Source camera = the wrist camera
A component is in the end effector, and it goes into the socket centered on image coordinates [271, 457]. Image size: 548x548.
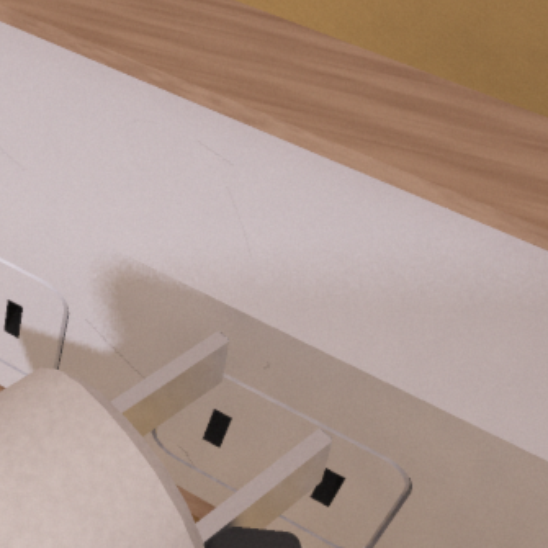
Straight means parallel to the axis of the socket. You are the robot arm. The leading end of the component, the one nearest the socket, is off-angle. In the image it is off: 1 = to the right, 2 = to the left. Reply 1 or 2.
1

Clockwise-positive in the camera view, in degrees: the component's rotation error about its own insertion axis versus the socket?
-8°

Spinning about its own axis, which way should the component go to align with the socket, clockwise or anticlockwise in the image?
It should go clockwise.

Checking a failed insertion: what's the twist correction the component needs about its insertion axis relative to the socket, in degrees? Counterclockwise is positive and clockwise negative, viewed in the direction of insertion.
-8°

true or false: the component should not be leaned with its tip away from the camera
true

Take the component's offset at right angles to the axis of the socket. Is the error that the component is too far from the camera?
No

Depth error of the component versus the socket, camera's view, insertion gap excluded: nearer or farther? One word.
nearer

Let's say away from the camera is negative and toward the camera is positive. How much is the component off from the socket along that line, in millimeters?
+19.6 mm
